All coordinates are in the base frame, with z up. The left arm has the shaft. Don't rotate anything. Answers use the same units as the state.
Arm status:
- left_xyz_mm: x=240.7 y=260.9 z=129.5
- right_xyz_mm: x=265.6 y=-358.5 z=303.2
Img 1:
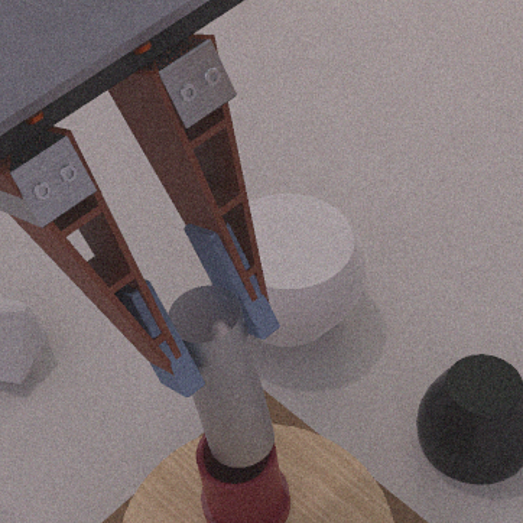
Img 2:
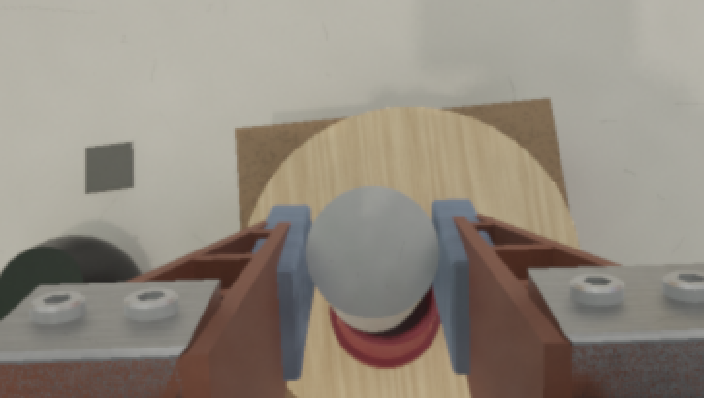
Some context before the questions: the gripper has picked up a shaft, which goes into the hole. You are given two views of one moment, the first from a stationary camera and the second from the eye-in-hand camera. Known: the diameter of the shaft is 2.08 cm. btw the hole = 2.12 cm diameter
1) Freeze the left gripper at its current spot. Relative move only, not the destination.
x=0.0 y=0.0 z=0.0
